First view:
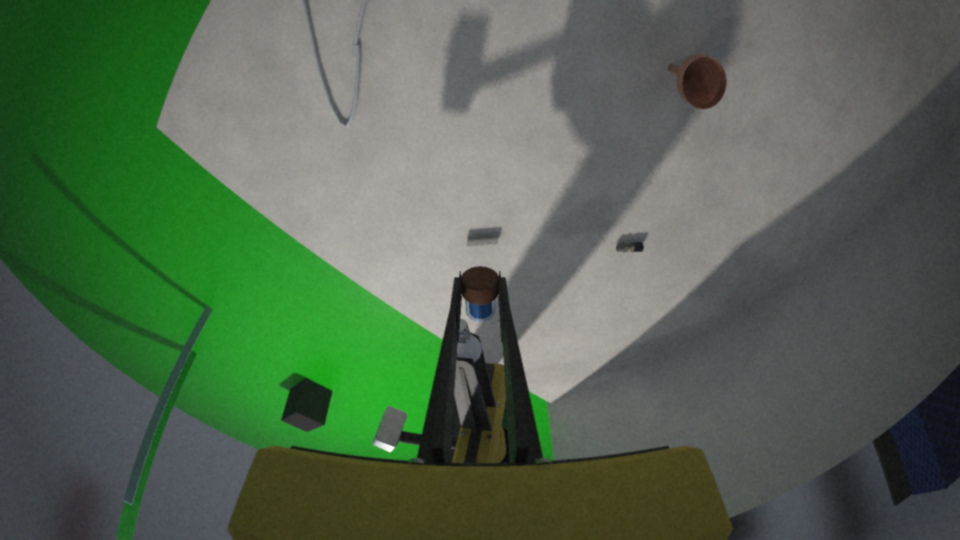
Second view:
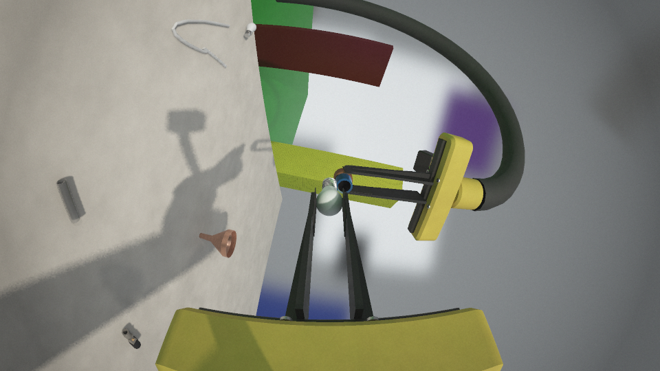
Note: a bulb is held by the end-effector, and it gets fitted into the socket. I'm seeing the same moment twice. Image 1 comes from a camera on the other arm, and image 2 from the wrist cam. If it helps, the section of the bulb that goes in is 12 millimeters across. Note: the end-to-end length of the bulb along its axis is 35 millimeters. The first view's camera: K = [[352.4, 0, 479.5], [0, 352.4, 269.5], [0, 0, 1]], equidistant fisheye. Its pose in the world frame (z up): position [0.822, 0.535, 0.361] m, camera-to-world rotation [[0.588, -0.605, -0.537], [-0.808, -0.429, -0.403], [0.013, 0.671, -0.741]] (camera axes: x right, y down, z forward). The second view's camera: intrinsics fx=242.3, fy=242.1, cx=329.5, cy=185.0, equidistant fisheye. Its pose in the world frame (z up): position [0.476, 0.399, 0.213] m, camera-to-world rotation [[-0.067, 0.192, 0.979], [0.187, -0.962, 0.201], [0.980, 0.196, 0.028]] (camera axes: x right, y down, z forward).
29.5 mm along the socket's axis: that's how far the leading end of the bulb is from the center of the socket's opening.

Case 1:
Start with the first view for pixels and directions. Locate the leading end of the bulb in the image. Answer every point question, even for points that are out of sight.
(458, 324)

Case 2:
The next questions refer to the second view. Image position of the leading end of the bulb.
(329, 182)

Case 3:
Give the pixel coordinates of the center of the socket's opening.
(344, 186)

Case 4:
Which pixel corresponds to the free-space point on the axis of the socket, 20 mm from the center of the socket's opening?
(345, 196)

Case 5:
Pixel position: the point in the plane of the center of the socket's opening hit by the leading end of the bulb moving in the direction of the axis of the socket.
(329, 169)

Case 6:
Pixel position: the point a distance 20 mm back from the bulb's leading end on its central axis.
(329, 198)

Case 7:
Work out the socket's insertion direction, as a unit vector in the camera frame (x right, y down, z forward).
[-0.02, -0.45, 0.90]

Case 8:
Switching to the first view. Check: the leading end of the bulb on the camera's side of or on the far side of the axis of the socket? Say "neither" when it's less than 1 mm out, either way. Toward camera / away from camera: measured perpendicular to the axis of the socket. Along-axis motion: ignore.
far side

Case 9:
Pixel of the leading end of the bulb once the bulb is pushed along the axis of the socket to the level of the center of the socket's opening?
(455, 290)

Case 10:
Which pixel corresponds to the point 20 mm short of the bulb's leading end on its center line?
(465, 344)

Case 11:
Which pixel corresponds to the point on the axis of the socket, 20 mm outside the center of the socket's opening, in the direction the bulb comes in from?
(481, 335)

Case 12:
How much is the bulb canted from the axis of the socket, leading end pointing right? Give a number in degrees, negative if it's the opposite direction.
-10

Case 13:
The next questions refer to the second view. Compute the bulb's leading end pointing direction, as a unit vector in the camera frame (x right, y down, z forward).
[0.00, -0.59, 0.81]

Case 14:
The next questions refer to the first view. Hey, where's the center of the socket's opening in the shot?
(480, 311)
